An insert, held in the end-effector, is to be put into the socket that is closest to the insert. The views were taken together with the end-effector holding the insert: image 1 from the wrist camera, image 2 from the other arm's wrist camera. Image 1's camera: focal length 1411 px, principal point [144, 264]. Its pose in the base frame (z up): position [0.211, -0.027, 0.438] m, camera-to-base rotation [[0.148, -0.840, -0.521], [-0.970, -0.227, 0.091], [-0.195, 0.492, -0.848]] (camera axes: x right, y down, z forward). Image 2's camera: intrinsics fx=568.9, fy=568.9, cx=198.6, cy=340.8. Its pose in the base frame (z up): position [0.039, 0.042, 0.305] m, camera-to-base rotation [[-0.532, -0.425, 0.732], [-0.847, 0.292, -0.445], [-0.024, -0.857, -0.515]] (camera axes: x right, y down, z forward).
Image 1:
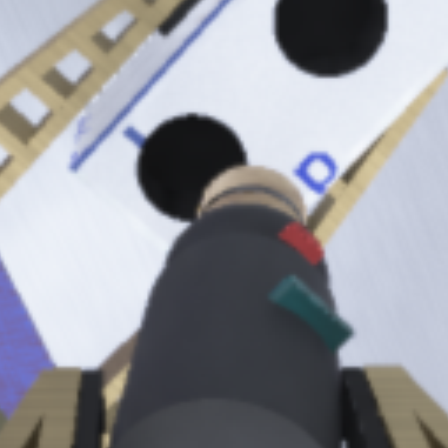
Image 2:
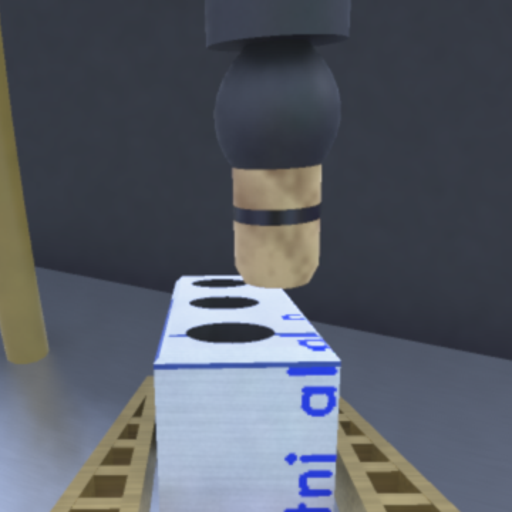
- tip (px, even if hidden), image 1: [253, 209]
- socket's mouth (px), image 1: [192, 168]
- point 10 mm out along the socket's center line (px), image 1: [194, 185]
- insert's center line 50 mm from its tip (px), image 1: [236, 362]
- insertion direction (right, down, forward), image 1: [0.00, -0.31, 0.95]
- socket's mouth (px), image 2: [230, 332]
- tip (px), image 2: [276, 279]
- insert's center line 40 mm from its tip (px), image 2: [276, 39]
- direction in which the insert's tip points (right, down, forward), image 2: [0.05, 0.93, 0.37]
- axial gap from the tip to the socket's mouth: 9.3 mm
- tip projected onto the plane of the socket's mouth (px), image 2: [275, 327]
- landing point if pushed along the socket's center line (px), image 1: [249, 192]
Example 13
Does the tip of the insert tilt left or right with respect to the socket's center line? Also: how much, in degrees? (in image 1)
right, 6°
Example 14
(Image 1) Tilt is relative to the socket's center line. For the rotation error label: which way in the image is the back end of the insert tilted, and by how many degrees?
Left, 6°
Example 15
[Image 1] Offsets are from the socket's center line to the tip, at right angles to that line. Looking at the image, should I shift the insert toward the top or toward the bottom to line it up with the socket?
Shift it toward the top of the image.
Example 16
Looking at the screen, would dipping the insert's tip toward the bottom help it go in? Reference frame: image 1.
Yes
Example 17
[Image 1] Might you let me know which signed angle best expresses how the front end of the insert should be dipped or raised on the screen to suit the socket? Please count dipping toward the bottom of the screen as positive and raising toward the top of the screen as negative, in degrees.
+4°
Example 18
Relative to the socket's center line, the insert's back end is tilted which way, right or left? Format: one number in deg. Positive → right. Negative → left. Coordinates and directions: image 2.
-1
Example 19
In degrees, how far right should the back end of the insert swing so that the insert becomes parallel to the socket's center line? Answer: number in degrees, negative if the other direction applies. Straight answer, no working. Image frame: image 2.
1
